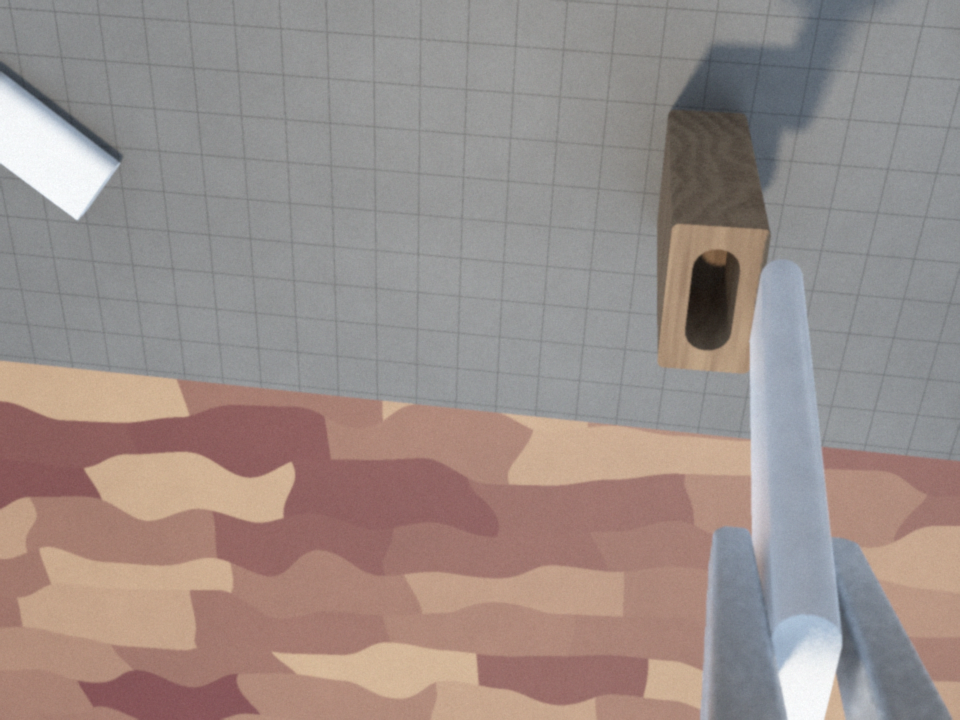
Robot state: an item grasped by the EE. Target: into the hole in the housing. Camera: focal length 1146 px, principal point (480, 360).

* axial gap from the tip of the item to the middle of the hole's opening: 9.7 mm
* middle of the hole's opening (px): (712, 301)
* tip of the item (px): (775, 310)

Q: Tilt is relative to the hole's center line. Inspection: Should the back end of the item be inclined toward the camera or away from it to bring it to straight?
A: The back end should be inclined 3° away from the camera.

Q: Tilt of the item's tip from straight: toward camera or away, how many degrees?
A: Away, 3°

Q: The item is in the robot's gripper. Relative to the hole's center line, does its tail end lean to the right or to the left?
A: left
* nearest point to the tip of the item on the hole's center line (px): (714, 327)
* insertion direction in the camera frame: [0.13, -0.51, 0.85]

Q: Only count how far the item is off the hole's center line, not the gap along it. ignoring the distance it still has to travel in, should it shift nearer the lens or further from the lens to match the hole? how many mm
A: further from the lens, 1.5 mm

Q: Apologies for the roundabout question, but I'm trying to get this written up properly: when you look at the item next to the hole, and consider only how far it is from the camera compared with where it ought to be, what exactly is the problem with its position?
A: It's too close to the camera
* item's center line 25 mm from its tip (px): (779, 381)

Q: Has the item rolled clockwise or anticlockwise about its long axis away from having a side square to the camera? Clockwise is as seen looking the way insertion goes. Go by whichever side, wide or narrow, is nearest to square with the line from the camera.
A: clockwise
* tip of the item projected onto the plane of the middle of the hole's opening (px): (770, 285)
